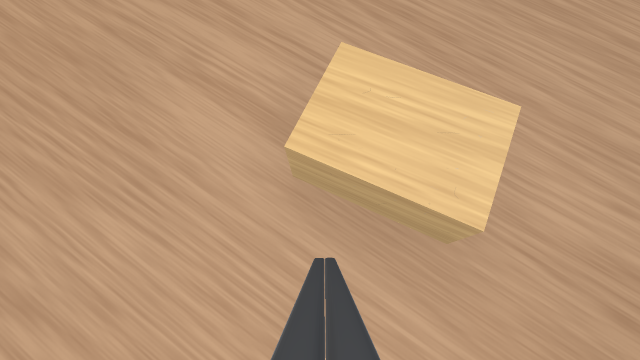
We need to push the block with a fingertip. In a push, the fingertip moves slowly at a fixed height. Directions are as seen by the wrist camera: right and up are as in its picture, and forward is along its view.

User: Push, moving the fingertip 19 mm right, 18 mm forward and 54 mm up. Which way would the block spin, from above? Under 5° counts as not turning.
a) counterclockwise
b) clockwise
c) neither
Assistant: b

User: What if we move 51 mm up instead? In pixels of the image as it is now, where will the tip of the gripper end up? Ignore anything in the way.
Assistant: (324, 117)

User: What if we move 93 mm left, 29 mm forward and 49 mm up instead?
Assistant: (112, 135)

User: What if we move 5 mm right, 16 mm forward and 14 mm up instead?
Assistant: (336, 219)

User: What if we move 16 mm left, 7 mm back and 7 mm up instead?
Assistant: (274, 248)

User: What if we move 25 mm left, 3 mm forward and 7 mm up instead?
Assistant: (255, 243)

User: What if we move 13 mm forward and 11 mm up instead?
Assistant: (324, 227)

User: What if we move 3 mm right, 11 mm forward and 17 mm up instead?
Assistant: (332, 212)
